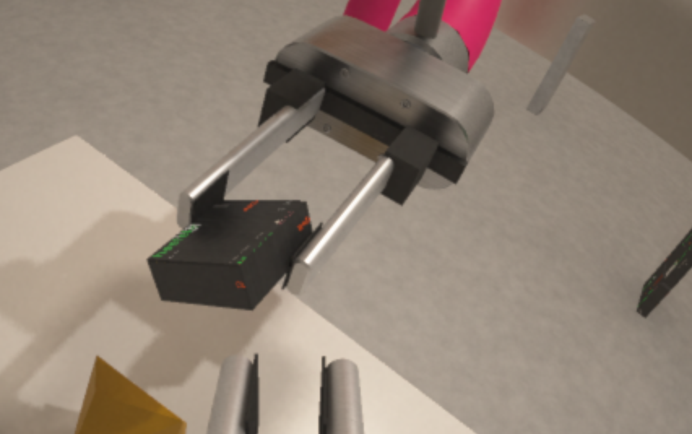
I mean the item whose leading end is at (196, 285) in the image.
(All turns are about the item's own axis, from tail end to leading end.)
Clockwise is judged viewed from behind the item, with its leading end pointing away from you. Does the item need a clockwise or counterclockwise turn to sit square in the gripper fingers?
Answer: Counterclockwise
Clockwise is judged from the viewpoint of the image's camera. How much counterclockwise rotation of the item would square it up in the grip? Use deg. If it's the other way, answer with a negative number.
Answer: -31
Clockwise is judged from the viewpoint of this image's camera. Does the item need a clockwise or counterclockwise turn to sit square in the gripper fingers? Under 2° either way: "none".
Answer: Clockwise
